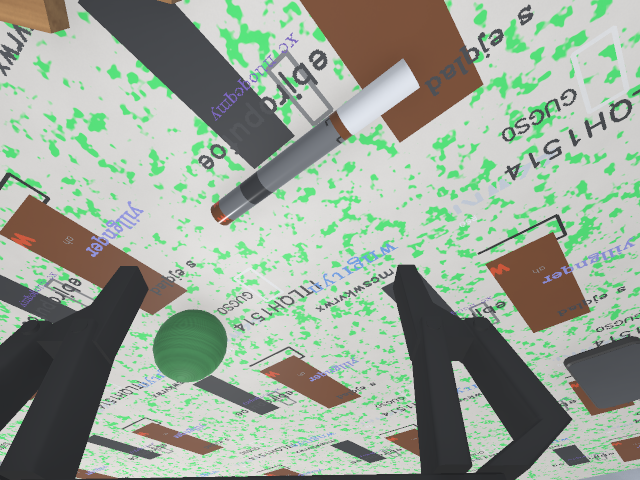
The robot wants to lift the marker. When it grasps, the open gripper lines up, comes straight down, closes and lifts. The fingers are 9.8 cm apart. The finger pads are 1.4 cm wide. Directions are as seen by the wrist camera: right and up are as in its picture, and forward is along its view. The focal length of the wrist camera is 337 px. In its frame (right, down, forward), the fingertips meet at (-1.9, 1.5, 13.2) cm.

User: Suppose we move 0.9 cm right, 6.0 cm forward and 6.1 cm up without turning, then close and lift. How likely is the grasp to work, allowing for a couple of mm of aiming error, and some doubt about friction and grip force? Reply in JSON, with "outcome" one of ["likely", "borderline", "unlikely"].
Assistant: {"outcome": "unlikely"}

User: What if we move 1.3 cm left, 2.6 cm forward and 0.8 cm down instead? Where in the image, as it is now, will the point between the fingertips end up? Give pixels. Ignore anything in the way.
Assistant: (251, 288)

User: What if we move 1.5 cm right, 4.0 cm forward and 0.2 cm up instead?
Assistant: (310, 265)

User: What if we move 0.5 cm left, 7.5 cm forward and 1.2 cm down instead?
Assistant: (279, 283)

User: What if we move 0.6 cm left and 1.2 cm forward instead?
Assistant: (259, 274)

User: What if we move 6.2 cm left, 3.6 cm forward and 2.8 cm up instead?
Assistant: (157, 213)

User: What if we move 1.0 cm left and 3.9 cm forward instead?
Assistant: (261, 268)

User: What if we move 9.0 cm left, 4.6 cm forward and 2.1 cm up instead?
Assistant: (112, 228)

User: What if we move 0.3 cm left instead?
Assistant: (261, 277)
